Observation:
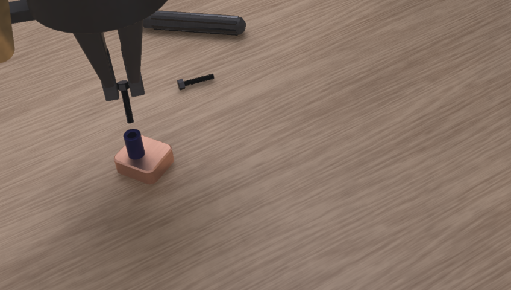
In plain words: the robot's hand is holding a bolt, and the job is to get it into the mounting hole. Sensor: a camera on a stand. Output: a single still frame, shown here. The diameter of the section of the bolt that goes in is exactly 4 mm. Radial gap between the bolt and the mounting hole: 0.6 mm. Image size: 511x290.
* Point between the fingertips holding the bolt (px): (125, 94)
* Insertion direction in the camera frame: [0.05, 0.72, 0.69]
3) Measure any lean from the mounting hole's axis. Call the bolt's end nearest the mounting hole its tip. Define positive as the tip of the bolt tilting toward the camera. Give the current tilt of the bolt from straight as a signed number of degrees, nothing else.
18
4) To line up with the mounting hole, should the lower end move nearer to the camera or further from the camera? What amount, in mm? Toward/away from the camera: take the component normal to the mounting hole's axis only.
Nearer, 7.8 mm
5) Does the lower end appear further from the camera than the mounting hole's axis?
Yes
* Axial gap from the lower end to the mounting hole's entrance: 2.2 mm
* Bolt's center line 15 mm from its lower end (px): (125, 98)
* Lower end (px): (130, 122)
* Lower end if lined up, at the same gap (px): (131, 131)
